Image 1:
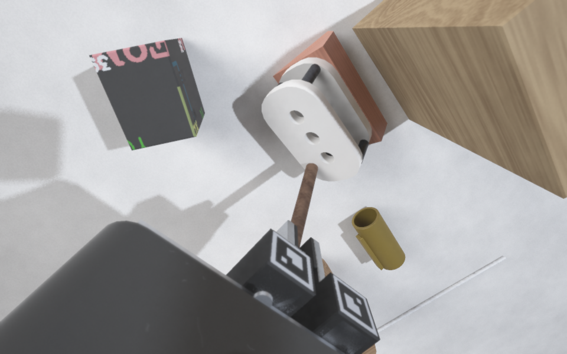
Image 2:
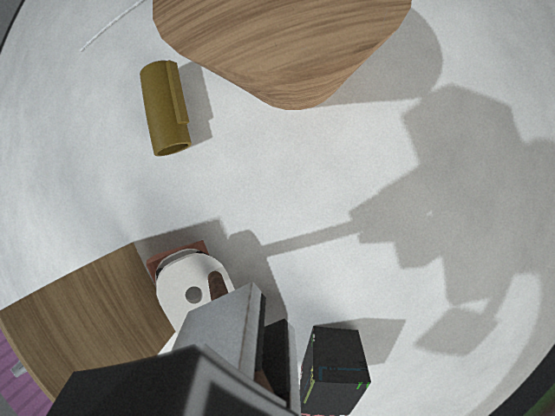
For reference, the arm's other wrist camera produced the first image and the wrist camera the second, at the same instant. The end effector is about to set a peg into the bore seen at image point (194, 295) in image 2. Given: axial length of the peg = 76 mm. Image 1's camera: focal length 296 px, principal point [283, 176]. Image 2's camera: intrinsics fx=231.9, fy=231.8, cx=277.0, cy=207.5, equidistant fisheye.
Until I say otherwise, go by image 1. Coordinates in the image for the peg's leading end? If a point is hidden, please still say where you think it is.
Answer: [312, 167]
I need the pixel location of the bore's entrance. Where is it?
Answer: [326, 158]
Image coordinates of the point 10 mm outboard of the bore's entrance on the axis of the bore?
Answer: [320, 172]
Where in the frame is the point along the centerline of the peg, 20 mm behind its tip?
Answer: [305, 194]
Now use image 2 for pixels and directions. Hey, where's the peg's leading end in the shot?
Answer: [215, 278]
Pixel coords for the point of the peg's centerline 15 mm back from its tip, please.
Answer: [218, 289]
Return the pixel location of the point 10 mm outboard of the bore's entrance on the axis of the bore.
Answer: [198, 302]
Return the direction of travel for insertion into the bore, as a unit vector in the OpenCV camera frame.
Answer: [-0.51, 0.06, 0.86]
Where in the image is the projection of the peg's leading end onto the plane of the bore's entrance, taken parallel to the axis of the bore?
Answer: [214, 277]
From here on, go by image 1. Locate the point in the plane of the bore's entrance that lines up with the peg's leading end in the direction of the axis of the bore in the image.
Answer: [312, 166]
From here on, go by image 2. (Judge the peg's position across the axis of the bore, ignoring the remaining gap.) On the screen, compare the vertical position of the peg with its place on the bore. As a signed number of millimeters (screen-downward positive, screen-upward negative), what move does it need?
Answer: +7.2 mm
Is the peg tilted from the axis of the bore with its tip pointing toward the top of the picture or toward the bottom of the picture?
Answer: up
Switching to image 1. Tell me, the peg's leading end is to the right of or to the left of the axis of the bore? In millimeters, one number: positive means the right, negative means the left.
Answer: -4.7
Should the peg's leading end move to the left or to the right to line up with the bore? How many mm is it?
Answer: 4.7 mm right
